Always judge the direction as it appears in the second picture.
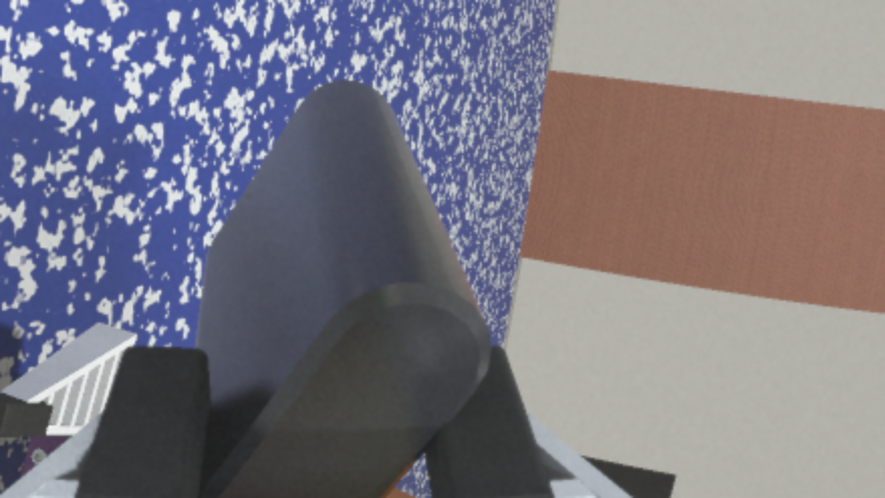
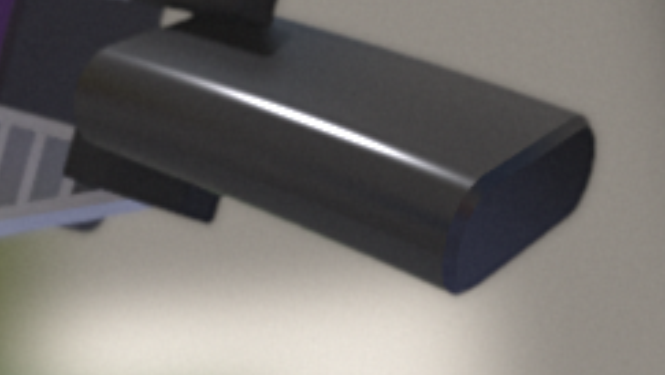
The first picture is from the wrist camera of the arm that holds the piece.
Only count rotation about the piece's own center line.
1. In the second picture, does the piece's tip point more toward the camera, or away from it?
Toward

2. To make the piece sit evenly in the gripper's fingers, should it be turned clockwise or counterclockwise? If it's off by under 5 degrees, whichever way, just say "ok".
Clockwise
